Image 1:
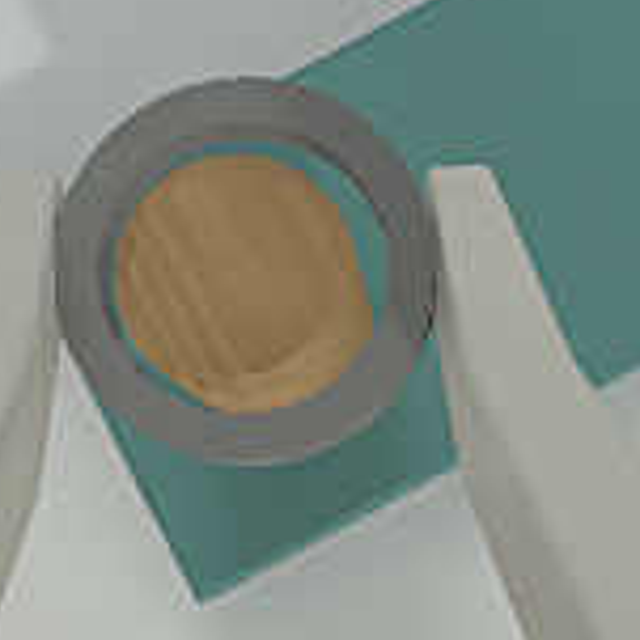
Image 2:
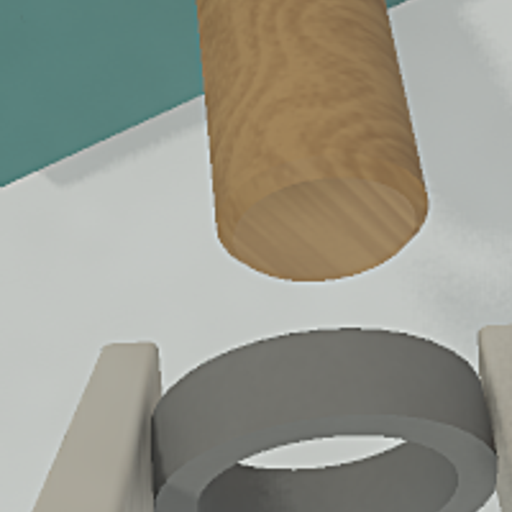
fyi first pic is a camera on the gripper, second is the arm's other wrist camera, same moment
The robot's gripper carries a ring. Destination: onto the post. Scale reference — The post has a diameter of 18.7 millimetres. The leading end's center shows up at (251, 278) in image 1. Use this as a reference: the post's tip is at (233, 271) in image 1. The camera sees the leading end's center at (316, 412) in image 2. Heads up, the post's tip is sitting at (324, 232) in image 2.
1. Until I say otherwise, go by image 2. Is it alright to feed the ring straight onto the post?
Not yet. Shift the ring 3 mm to the right and 3 mm further from the camera. Then guide it straight on.
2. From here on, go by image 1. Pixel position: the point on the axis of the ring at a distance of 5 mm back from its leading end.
(244, 268)
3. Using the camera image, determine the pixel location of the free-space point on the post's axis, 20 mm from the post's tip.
(206, 232)
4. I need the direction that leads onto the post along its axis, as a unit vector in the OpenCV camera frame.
[0.09, 0.22, 0.97]
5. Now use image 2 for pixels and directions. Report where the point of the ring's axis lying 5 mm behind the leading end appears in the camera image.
(325, 475)
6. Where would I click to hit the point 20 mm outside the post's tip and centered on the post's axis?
(358, 452)
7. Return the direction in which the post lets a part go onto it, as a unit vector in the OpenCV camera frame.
[-0.09, -0.71, 0.70]
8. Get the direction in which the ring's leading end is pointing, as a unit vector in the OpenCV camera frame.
[-0.09, -0.71, 0.70]
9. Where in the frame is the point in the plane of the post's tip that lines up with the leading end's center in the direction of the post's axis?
(290, 217)
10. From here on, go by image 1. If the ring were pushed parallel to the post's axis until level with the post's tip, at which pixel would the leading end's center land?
(270, 308)
